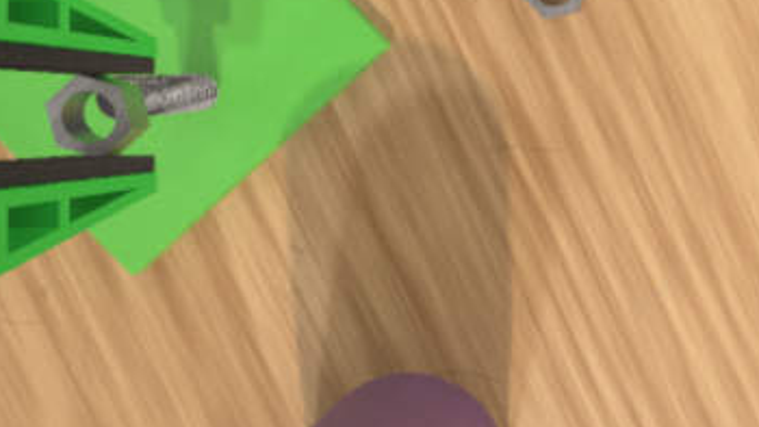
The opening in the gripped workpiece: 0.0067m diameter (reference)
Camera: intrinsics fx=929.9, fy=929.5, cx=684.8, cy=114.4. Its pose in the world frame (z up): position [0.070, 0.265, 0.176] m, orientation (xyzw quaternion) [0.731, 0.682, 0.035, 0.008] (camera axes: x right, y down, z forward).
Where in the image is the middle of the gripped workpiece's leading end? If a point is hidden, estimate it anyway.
[110, 113]

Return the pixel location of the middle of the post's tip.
[116, 98]

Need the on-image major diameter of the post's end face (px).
44 px

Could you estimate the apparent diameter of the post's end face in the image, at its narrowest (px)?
42 px

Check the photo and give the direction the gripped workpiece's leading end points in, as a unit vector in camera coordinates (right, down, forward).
[-0.07, -0.08, 0.99]

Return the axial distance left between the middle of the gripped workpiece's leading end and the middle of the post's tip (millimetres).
1.6 mm

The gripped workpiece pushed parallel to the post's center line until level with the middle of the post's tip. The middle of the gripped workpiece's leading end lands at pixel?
[117, 113]

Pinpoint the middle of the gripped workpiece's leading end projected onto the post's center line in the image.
[109, 98]

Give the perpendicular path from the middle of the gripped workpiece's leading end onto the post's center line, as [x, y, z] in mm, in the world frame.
[-2.0, 0.1, 0.0]

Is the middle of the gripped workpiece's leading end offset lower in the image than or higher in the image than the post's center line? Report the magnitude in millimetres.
lower, 2.0 mm

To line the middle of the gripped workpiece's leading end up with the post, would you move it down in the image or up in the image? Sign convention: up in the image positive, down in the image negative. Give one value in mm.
2.0

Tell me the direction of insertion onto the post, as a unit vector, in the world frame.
[0.00, 0.00, -1.00]

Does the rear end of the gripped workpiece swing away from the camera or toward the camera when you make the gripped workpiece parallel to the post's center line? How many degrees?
away, 2°

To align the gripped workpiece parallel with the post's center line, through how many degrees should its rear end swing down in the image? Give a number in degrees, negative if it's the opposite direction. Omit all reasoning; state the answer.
-1
